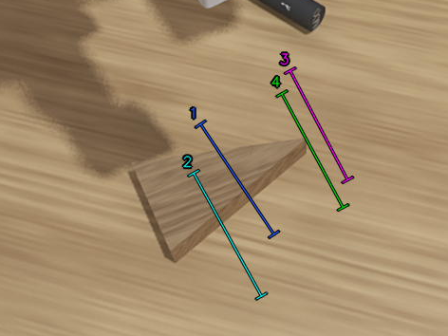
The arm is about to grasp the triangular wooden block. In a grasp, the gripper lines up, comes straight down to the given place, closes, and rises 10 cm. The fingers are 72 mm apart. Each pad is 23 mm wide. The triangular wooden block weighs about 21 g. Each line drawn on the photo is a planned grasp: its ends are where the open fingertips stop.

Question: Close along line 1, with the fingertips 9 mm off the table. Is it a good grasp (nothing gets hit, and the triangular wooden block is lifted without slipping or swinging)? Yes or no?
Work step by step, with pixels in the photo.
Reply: Open fingertips: (200, 124) and (273, 234)
Way in: clear.
The fingers overlap it by 7 mm from their tips.
Width at the pads: 31 mm
Once gripped, the pads press on it about 15° from head-on.
Weight: about 21 g
Center of mass: (205, 189), 15 mm horizontally from the middle of where it's gripped
The pads can hold that.
Answer: Yes
